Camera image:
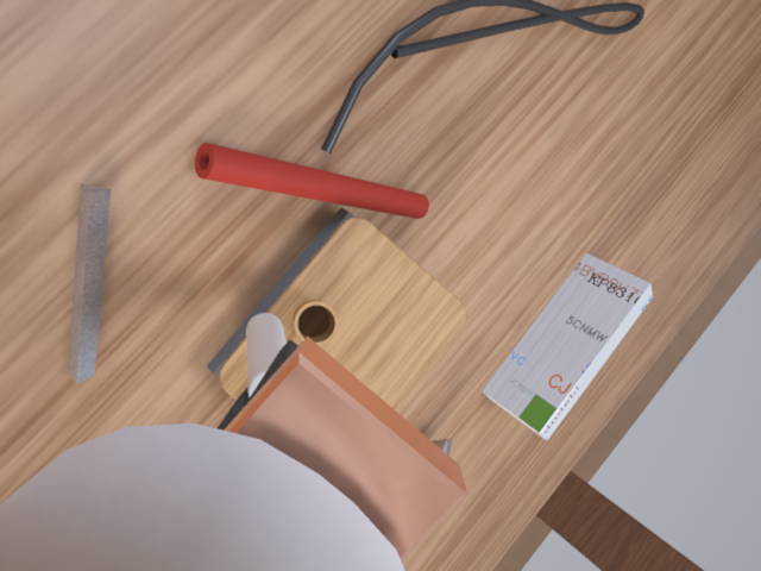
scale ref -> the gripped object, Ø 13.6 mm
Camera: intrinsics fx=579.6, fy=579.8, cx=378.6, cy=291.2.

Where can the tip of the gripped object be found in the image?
(264, 330)
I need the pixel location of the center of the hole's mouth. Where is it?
(316, 323)
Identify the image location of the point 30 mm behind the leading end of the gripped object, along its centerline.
(268, 360)
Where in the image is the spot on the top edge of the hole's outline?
(316, 305)
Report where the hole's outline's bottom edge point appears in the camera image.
(316, 342)
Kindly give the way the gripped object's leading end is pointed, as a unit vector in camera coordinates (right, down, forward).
[-0.22, -0.26, 0.94]
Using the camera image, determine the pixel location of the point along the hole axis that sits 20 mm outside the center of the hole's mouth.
(320, 326)
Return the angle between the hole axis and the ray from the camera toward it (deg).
5°
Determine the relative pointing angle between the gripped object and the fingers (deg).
15°
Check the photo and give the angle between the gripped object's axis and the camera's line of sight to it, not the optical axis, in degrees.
19°
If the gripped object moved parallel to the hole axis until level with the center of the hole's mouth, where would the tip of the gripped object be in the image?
(265, 329)
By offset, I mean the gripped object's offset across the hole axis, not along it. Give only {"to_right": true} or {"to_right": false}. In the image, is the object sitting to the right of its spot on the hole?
{"to_right": false}
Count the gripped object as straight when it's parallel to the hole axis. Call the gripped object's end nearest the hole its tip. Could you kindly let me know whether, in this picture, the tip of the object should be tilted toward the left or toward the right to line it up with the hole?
The tip should be tilted toward the right.
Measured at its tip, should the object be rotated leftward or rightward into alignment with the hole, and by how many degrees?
Rightward, 4°
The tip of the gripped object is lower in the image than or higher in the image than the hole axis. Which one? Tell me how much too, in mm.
lower, 2 mm
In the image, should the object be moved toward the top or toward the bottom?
Top
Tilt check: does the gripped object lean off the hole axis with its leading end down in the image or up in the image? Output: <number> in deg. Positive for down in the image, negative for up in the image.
-15
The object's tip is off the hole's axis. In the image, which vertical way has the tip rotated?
Up
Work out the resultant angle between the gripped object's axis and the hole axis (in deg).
16°
